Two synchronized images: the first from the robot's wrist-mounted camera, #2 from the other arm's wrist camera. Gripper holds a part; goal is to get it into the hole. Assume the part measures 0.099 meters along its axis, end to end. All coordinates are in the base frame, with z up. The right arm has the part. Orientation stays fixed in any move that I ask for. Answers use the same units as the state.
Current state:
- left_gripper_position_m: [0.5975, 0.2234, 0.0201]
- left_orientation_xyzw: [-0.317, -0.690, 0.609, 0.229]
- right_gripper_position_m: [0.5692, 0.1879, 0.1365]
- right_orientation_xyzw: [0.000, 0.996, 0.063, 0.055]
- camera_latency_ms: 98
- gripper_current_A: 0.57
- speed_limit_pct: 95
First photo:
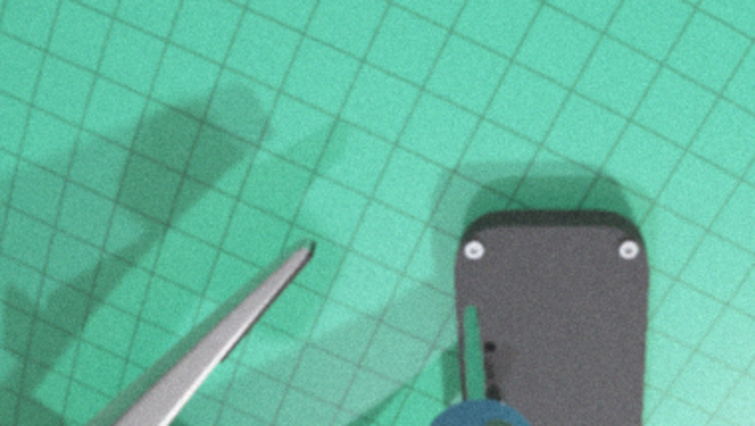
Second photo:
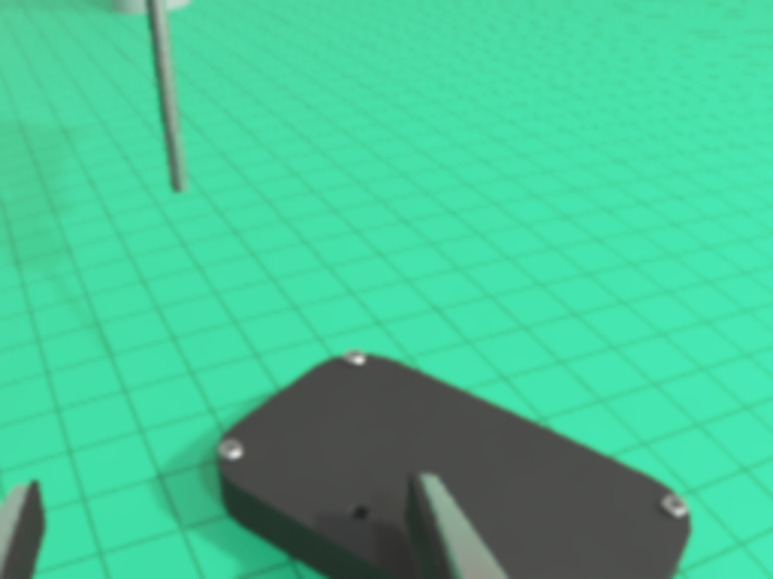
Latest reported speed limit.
95%
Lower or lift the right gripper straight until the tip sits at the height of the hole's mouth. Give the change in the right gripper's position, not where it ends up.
[0.0000, 0.0000, -0.0479]
